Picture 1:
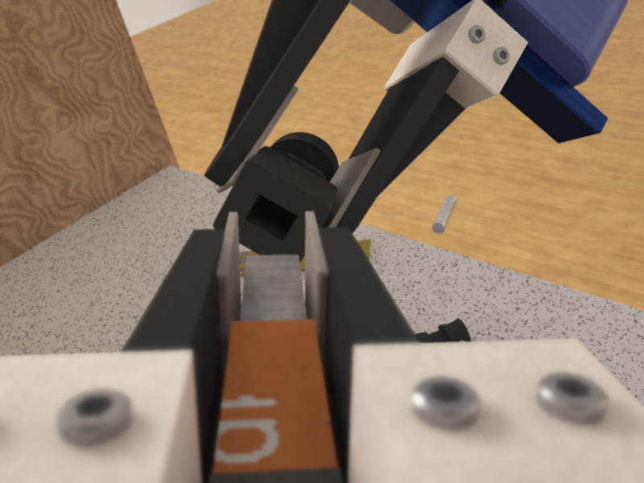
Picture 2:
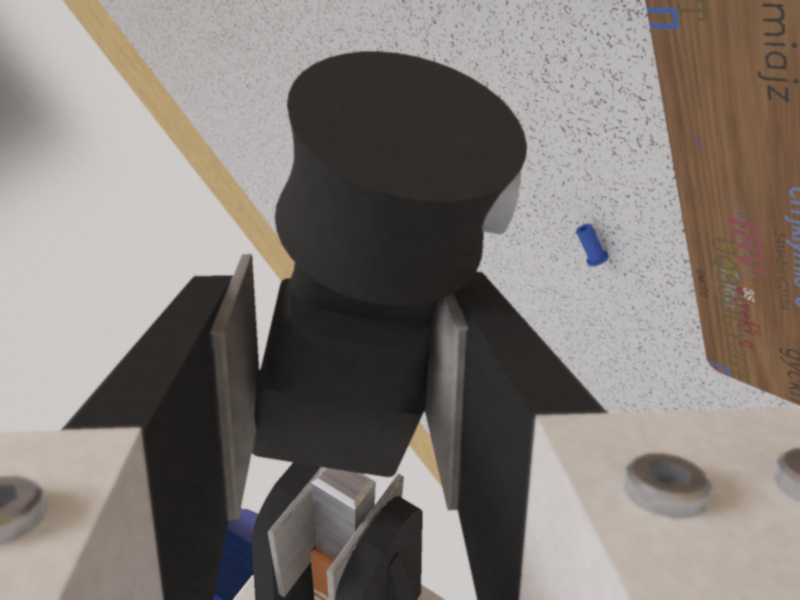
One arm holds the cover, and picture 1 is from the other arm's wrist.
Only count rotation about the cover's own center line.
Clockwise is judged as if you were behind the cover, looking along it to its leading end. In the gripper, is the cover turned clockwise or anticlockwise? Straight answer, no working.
Clockwise
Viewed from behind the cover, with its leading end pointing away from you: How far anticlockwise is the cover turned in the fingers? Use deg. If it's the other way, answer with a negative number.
-8
